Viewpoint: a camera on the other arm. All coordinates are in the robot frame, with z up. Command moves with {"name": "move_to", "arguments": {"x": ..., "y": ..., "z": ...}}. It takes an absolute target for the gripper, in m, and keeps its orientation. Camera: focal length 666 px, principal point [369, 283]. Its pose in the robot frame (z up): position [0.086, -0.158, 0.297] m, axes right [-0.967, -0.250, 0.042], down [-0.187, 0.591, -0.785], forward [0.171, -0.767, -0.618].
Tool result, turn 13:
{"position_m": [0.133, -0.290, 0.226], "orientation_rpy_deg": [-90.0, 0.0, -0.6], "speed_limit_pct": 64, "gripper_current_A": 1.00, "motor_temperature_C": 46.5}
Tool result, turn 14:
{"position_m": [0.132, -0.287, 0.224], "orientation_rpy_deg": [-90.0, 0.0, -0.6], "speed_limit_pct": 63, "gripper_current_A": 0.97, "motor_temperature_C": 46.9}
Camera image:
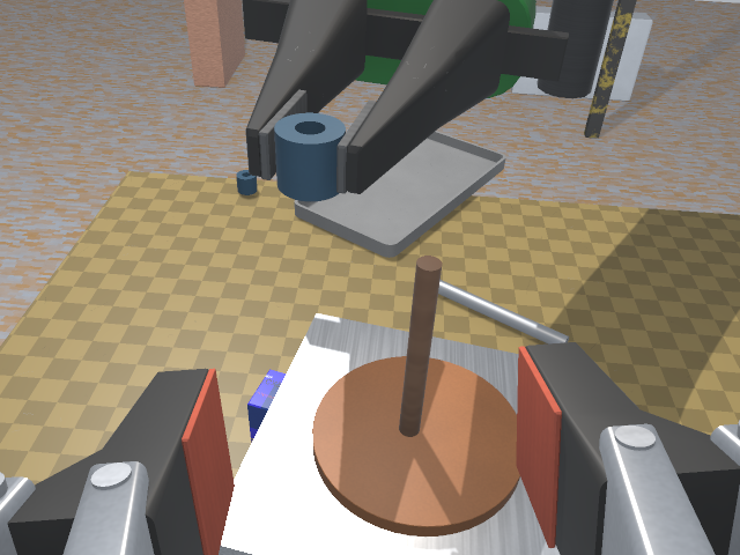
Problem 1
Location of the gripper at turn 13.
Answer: [0.133, -0.290, 0.226]

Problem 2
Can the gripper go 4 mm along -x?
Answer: {"name": "move_to", "arguments": {"x": 0.128, "y": -0.287, "z": 0.224}}

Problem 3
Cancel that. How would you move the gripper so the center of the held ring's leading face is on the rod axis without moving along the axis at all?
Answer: {"name": "move_to", "arguments": {"x": 0.101, "y": -0.285, "z": 0.224}}
